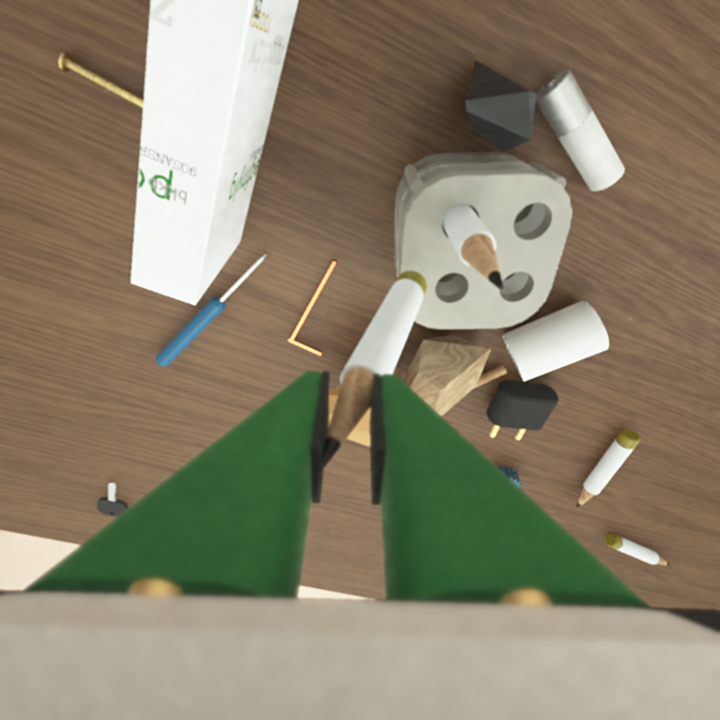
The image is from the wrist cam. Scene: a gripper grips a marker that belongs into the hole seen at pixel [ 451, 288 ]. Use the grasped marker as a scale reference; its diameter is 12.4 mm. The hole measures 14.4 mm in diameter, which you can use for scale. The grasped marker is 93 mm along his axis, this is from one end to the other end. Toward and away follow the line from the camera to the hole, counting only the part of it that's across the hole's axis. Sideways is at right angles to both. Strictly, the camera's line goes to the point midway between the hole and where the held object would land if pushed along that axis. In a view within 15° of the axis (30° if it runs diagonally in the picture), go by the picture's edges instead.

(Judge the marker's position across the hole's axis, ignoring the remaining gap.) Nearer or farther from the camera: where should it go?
farther

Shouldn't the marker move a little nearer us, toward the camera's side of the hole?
No

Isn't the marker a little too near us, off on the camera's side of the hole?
Yes

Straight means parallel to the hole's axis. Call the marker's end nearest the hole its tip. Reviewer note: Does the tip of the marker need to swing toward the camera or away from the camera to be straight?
The tip needs to swing 8° toward the camera.

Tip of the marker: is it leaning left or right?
Right.

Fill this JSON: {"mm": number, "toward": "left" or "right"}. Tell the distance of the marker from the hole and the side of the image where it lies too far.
{"mm": 14.9, "toward": "left"}
